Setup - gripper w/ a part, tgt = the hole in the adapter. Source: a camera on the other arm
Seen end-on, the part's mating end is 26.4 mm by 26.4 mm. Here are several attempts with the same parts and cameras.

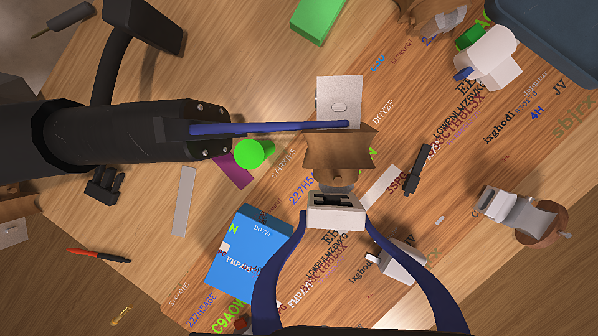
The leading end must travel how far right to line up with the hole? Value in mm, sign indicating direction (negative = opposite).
-1.6

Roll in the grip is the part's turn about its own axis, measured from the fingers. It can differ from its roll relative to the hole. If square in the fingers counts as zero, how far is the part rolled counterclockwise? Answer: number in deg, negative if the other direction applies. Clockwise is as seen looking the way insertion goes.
1.6

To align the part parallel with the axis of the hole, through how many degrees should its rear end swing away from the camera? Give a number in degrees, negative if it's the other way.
9.0

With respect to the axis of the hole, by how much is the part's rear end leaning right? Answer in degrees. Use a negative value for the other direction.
-2.1

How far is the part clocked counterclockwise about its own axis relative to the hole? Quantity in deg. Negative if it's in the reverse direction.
-1.3
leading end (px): (334,188)
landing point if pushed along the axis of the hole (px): (334,197)
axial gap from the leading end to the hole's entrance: 8.0 mm

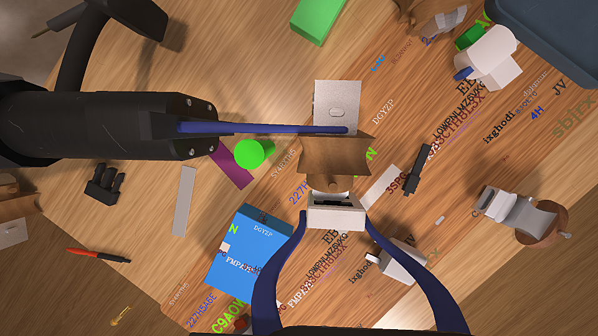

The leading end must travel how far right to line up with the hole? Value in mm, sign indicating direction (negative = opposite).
3.1

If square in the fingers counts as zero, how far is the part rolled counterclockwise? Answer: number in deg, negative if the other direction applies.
-1.2

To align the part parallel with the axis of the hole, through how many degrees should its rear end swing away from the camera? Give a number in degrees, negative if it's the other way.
6.4

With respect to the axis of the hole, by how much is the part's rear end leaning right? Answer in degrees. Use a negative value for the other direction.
0.2

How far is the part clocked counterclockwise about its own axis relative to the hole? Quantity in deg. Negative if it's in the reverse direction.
1.2
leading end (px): (328,195)
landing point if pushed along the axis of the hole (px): (328,199)
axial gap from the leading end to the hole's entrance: 3.3 mm

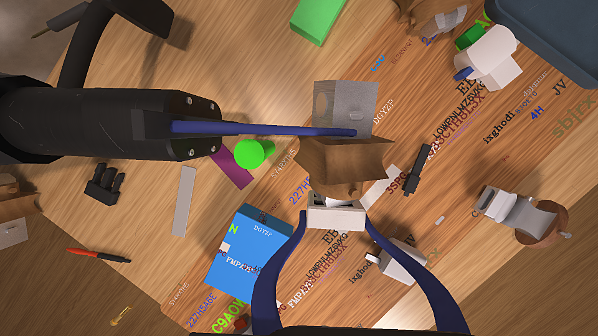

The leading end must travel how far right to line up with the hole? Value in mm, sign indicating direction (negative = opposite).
-0.6

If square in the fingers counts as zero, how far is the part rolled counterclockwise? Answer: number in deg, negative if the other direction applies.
23.8

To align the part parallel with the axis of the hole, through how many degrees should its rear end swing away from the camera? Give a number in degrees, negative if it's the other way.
9.4

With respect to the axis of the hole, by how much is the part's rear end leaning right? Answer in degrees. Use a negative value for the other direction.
1.7

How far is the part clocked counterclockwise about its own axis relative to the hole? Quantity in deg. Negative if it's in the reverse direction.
23.7
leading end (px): (332,199)
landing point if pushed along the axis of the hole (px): (332,202)
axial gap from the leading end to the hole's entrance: 2.3 mm

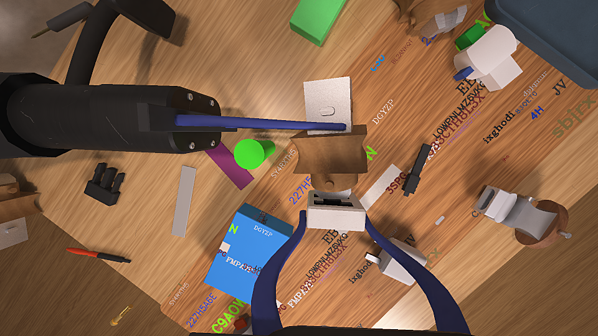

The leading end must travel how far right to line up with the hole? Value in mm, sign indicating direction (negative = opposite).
-2.1

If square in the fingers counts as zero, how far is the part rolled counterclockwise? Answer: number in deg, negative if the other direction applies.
-12.3

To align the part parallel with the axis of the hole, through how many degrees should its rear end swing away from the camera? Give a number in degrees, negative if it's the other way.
7.6

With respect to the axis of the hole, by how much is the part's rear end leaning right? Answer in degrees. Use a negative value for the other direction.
-6.2

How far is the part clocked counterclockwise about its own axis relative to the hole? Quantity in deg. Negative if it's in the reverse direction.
-11.9
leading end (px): (335,193)
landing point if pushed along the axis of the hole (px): (334,199)
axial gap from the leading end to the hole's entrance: 4.8 mm
